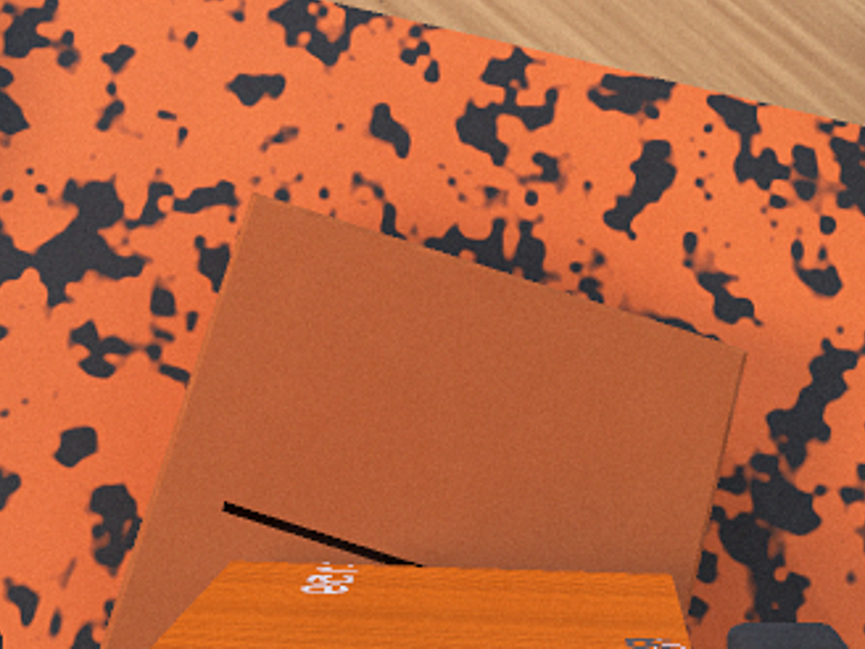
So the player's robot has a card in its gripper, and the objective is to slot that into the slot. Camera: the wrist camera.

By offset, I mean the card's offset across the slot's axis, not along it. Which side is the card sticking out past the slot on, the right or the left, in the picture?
right
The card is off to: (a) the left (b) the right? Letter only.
b
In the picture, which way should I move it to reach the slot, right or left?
left
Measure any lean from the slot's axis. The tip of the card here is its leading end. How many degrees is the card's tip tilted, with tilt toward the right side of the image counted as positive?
11.9°
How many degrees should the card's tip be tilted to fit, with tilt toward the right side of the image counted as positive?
-11.9°
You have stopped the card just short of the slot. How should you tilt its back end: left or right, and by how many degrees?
Right, 11.9°
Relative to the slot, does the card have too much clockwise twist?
No.
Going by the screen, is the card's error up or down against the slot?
The error is up on the screen.
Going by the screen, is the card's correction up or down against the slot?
The correction is down on the screen.
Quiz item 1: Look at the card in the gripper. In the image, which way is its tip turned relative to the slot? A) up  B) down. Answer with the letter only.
A
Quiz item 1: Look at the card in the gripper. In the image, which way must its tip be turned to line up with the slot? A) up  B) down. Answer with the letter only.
B
